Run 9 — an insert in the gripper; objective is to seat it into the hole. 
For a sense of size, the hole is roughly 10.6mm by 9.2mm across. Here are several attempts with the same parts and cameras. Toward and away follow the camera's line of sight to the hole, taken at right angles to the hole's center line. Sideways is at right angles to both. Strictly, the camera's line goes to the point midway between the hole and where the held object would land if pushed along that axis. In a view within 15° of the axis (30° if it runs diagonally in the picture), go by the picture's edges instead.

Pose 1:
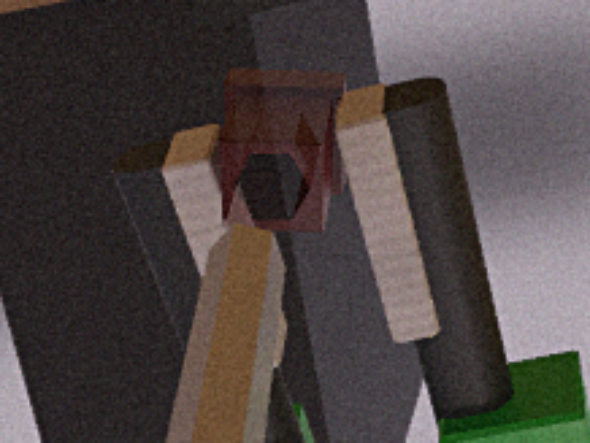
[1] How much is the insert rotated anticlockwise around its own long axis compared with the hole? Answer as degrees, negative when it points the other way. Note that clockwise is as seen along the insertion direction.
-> -13

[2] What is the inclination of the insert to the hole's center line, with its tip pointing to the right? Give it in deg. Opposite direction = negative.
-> -2
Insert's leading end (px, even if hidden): (247, 256)
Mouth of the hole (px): (271, 187)

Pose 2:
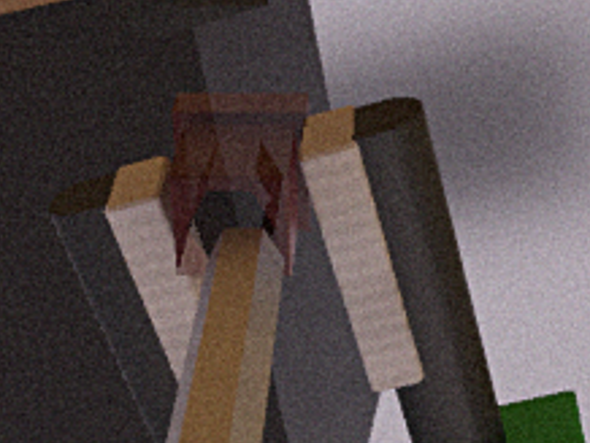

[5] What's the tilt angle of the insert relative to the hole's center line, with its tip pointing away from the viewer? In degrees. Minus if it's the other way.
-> 0

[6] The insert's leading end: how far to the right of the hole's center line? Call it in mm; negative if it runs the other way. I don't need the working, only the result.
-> 2.4

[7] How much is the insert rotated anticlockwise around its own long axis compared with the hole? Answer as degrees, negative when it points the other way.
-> 1

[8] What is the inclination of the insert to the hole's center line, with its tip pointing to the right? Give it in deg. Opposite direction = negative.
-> 0
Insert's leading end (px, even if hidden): (246, 258)
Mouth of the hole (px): (231, 228)

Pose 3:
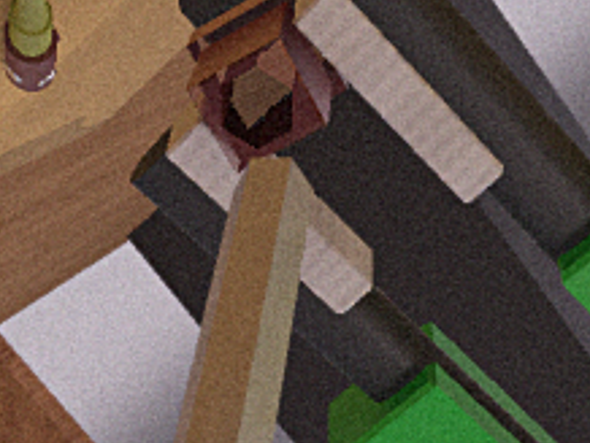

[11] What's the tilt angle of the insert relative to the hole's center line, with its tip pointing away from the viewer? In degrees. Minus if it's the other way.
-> -9

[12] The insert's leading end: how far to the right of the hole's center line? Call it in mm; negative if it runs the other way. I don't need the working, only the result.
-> 4.2

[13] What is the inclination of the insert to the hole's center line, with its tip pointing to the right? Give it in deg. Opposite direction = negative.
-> 0
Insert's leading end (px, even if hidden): (274, 188)
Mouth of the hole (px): (256, 108)

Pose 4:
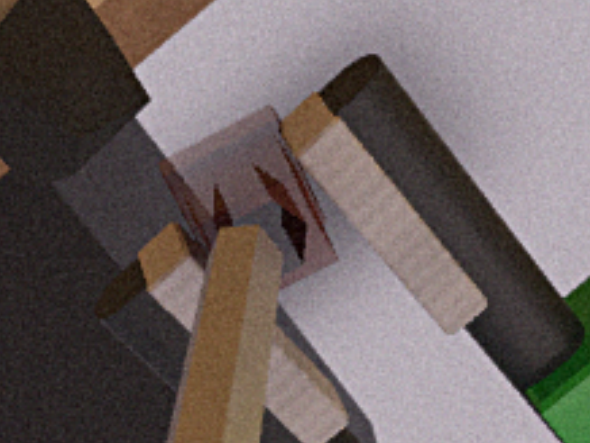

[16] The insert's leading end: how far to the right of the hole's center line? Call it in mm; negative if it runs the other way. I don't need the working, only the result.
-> -3.3

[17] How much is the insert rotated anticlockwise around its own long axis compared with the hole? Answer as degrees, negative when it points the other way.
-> -17

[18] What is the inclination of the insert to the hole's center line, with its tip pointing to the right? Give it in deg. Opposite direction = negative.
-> 14
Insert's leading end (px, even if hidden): (245, 256)
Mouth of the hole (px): (268, 243)

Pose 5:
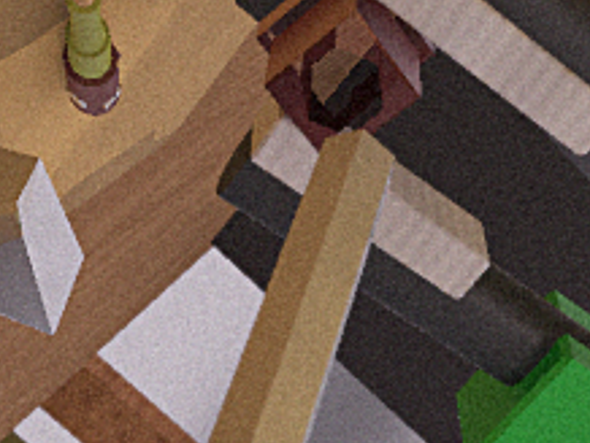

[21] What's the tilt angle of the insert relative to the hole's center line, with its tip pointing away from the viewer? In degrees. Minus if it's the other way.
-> -11

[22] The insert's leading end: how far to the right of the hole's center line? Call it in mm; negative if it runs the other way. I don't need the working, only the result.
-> 2.2

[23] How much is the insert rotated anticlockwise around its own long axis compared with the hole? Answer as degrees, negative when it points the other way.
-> -19

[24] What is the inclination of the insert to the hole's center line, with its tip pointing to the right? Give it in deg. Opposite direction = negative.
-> 10
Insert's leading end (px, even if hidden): (357, 163)
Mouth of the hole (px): (342, 92)

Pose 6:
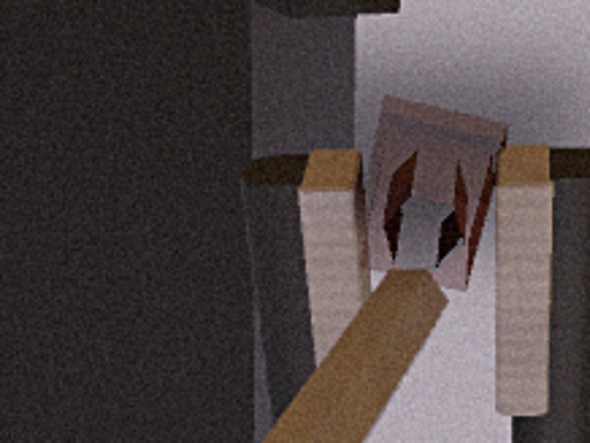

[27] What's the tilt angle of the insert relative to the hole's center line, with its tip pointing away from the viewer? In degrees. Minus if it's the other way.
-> 2

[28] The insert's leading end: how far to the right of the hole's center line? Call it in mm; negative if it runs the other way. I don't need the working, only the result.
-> -0.3

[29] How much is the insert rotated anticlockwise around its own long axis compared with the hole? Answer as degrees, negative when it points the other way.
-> 19

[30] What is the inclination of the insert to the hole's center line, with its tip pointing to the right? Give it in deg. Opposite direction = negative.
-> 12
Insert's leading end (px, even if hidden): (412, 299)
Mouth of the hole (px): (423, 235)

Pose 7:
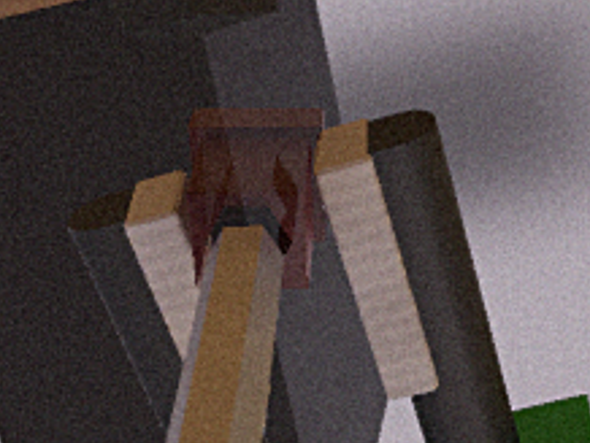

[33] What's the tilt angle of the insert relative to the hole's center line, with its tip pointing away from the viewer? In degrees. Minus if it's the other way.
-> 0

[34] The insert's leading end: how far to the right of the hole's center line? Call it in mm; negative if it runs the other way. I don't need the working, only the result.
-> 0.0

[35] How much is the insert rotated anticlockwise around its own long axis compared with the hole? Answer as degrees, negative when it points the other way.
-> 0

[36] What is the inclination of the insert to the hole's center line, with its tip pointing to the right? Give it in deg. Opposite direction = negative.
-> 0
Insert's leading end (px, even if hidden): (246, 256)
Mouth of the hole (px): (248, 242)

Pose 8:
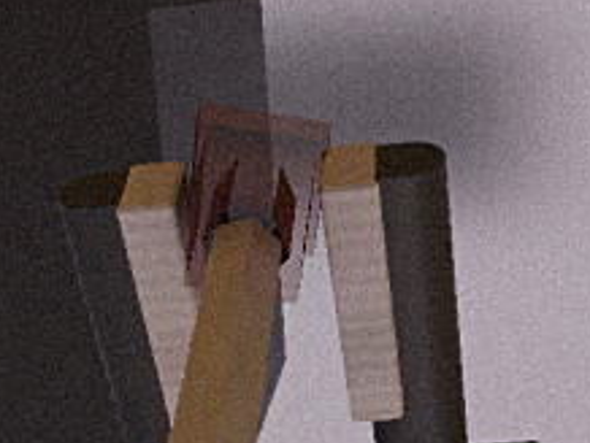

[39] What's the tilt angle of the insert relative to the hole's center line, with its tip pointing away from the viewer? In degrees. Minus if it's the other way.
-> 0

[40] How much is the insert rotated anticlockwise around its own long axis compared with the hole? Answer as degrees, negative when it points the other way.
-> 22

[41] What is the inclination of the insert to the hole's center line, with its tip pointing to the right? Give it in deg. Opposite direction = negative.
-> 0
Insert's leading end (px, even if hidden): (245, 251)
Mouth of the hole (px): (246, 249)
